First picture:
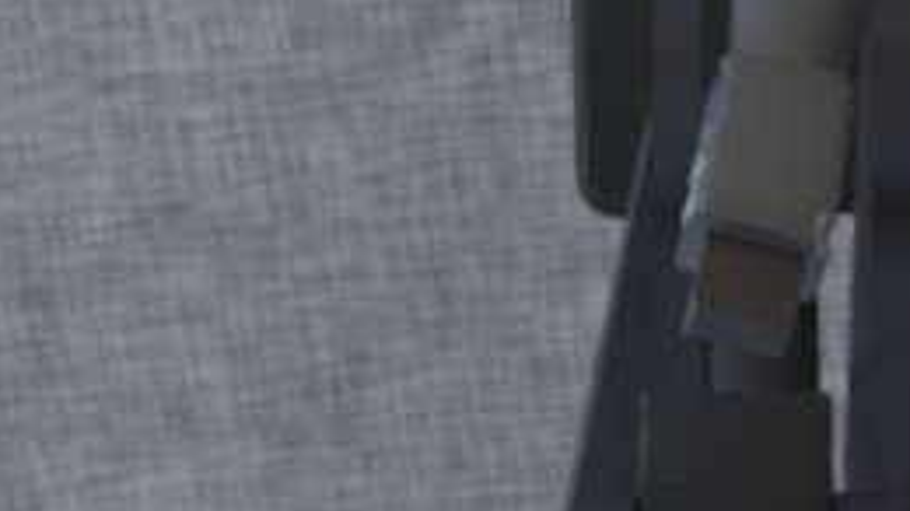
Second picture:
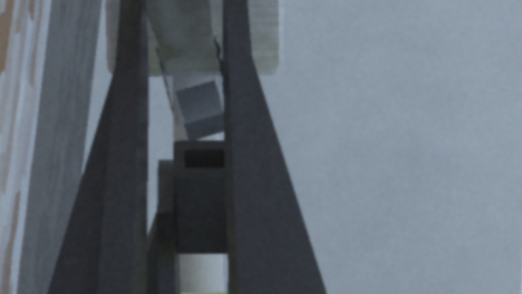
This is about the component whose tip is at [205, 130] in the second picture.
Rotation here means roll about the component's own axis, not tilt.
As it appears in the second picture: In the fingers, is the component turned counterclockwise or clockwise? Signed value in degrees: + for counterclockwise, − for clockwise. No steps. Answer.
14
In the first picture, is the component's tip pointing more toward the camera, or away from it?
toward
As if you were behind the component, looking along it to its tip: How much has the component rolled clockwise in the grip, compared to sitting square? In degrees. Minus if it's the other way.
-14
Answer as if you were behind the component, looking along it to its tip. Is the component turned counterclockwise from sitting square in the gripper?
yes
